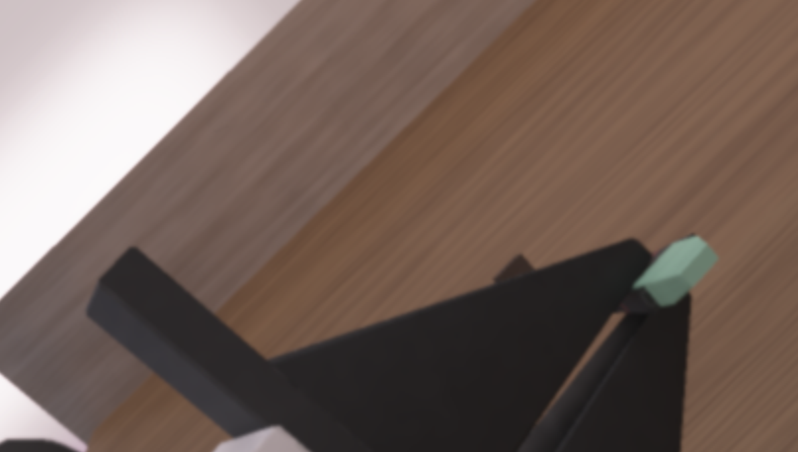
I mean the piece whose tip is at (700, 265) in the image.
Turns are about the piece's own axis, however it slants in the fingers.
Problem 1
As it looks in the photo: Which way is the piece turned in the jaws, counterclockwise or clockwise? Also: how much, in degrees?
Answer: Clockwise, 5 deg

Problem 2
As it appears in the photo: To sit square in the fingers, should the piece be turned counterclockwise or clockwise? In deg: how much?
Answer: Counterclockwise, 5 deg

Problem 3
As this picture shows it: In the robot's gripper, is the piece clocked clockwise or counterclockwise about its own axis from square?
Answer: Clockwise

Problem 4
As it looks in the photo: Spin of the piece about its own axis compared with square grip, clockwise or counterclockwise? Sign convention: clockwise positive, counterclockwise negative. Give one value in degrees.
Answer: 5
